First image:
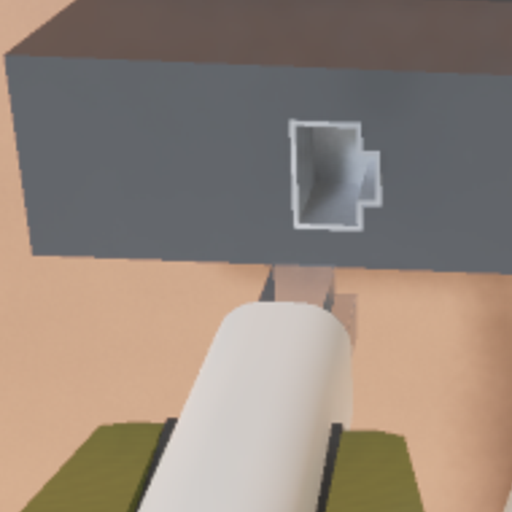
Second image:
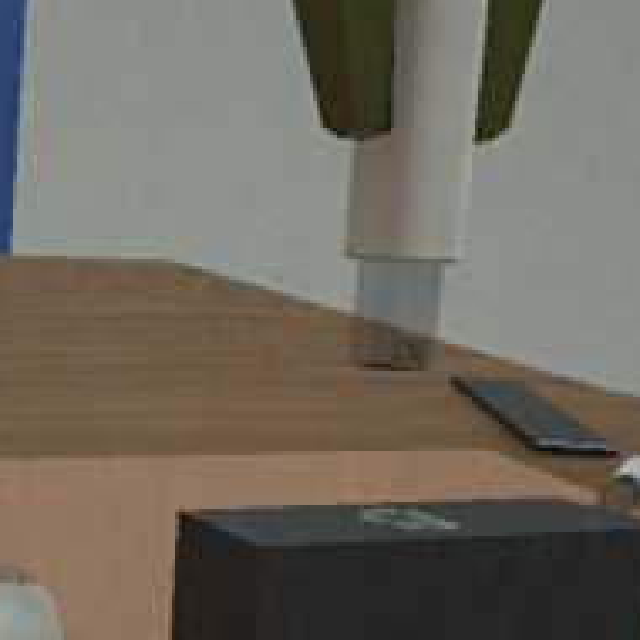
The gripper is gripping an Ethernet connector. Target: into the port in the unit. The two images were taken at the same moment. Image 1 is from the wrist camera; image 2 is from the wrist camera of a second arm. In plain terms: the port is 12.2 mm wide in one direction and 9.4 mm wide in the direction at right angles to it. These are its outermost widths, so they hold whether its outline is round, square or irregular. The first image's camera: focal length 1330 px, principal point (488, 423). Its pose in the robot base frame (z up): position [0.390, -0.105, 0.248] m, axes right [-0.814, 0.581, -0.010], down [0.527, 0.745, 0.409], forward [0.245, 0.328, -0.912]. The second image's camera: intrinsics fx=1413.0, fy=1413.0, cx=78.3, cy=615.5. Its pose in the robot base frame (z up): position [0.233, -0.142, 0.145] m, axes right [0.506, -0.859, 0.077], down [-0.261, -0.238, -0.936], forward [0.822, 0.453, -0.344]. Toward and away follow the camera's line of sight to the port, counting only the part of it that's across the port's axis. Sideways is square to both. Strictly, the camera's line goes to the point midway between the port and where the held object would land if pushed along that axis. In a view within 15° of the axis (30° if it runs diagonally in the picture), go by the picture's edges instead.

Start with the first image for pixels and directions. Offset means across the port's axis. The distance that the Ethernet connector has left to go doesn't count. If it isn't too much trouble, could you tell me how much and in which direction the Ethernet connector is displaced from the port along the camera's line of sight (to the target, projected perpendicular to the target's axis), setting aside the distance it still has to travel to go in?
7.6 mm away from the camera

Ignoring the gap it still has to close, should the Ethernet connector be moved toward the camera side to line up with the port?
Yes
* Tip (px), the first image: (306, 312)
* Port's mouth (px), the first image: (327, 176)
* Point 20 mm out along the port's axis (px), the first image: (304, 239)
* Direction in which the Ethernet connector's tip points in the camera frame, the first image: [0.01, -0.49, 0.87]
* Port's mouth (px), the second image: (407, 518)
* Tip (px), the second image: (389, 367)
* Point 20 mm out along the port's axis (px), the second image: (422, 379)
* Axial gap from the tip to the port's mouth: 2.09 cm
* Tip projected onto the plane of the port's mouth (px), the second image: (376, 507)
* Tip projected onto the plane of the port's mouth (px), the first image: (329, 240)

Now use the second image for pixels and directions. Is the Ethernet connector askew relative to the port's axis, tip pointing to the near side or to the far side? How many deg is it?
0 degrees
